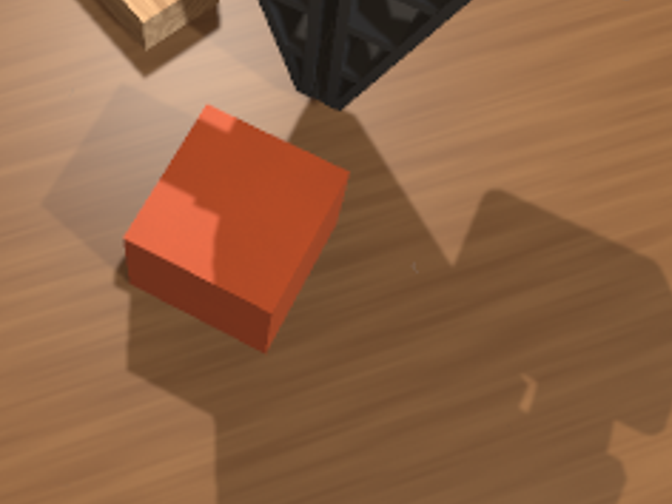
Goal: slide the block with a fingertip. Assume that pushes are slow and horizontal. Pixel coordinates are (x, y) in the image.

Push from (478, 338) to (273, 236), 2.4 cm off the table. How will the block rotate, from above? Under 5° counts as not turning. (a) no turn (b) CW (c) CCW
a
